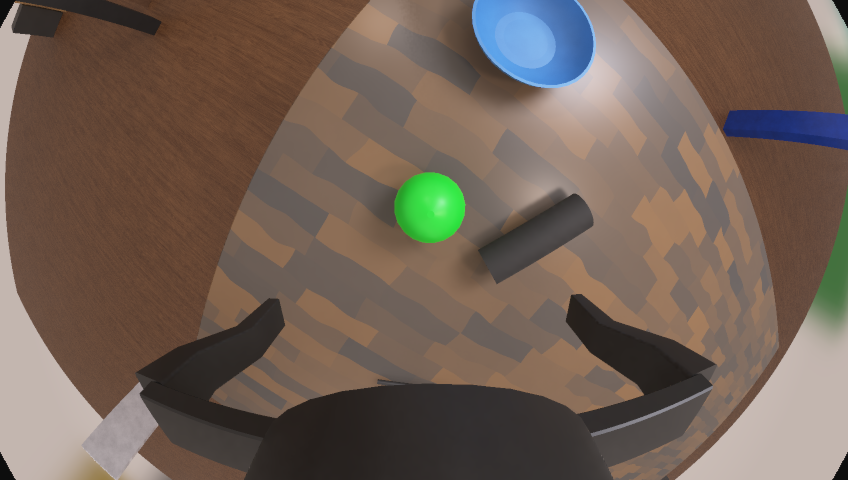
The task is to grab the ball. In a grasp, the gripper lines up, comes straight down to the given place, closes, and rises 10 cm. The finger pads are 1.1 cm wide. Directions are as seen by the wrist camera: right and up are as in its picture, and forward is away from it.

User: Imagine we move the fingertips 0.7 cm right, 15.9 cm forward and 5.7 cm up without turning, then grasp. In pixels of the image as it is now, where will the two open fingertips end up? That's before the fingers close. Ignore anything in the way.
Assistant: (373, 204) and (490, 203)

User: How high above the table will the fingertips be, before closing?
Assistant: 4.0 cm

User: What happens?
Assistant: It's held firmly, and lifts cleanly.
